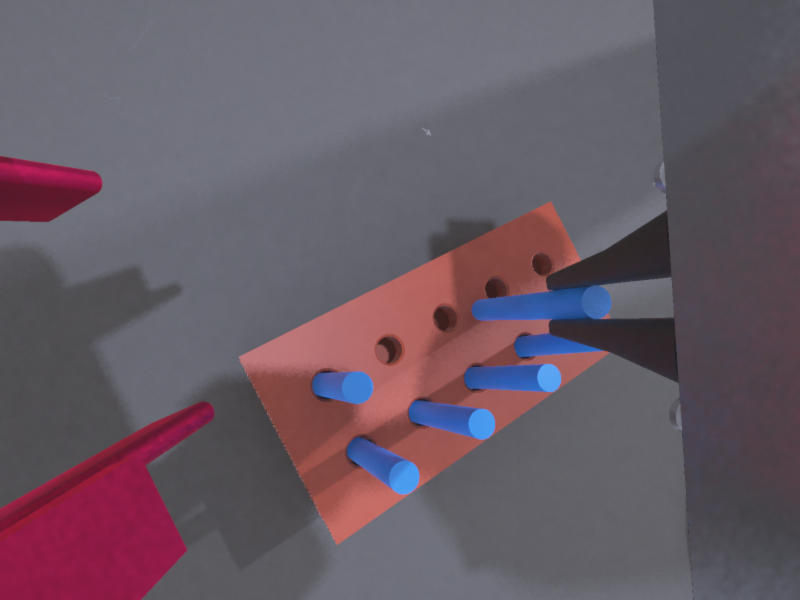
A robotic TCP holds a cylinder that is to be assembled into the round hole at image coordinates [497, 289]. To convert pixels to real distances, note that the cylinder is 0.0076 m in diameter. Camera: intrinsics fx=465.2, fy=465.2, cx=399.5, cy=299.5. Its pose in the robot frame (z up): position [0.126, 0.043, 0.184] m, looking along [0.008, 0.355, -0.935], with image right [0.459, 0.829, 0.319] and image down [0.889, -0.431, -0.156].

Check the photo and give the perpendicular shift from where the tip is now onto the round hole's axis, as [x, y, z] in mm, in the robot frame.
[-3.6, 10.3, 0.0]

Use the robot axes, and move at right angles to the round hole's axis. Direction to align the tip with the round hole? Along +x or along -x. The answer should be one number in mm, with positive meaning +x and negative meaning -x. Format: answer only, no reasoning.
-4

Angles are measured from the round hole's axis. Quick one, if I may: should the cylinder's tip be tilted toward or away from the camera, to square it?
Toward

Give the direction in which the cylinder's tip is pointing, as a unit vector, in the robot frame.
[-0.05, 0.14, -0.99]

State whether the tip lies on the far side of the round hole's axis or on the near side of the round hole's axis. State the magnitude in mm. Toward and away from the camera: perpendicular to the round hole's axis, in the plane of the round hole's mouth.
near side, 9 mm

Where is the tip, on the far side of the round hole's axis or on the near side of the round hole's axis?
near side

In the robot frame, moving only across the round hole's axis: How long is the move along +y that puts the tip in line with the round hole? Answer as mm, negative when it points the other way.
10

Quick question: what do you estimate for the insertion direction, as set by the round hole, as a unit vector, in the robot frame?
[0.00, 0.00, -1.00]

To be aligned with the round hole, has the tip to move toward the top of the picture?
yes

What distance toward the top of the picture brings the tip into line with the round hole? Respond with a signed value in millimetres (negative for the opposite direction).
5

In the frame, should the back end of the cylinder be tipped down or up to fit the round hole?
up

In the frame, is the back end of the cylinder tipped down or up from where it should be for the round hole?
down

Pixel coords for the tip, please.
(481, 310)

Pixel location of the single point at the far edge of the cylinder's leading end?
(490, 307)

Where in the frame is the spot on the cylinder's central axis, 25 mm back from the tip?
(512, 307)

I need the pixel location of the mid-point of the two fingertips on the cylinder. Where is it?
(554, 305)

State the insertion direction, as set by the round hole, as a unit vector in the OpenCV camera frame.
[-0.32, 0.16, 0.93]

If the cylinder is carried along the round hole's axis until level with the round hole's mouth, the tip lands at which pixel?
(480, 310)

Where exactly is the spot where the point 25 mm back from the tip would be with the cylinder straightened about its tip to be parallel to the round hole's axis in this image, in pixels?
(519, 299)
